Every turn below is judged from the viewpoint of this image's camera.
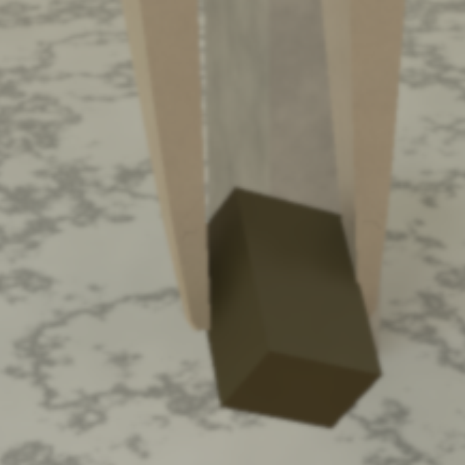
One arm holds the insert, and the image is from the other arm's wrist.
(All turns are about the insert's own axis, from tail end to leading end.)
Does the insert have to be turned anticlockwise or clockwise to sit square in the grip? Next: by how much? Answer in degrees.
24° anticlockwise
